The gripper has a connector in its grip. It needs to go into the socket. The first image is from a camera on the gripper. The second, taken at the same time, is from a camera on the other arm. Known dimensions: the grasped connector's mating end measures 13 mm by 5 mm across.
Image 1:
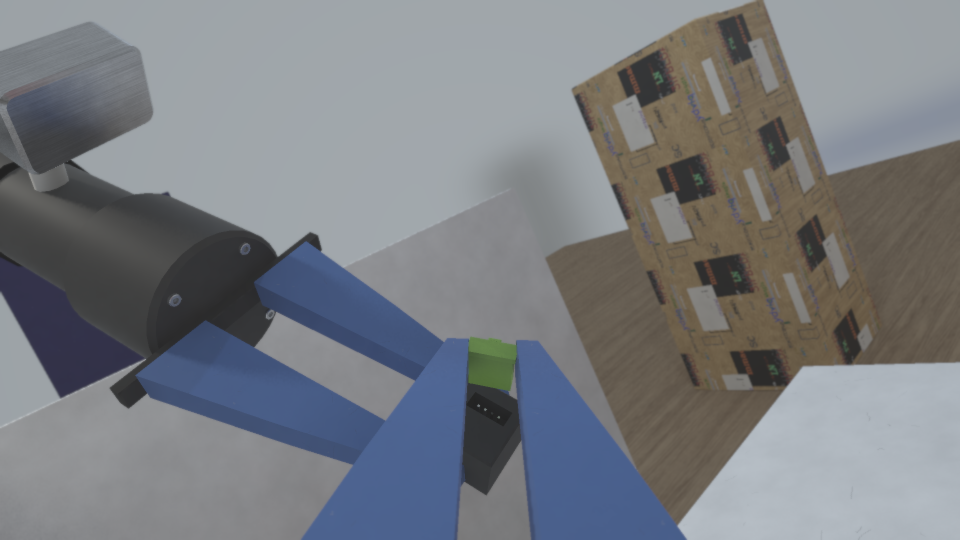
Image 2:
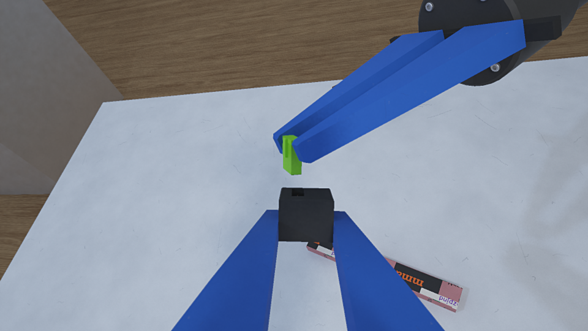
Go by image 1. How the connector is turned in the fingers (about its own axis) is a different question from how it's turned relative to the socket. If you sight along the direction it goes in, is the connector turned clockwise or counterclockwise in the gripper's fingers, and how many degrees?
Clockwise, 11 degrees

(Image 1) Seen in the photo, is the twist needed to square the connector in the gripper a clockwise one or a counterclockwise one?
It's a counterclockwise twist.

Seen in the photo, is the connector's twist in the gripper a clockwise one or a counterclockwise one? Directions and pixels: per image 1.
It's a clockwise twist.

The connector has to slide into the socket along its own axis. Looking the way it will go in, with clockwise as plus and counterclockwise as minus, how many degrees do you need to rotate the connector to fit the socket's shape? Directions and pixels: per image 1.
+19°

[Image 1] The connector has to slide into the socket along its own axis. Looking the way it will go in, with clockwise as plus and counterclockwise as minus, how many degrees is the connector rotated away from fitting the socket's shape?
-19°

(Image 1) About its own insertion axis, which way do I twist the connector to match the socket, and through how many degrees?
Clockwise, through 19 degrees.

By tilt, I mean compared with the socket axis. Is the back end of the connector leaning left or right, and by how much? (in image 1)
Left, 3°

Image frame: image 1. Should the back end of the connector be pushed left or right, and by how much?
Right, 3°

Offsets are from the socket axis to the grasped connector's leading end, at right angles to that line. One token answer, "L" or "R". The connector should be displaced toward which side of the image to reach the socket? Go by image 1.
R

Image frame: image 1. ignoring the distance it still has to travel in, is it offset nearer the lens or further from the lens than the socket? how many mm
further from the lens, 3 mm

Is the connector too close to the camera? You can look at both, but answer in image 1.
No.

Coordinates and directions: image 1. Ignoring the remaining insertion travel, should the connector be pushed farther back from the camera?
No.
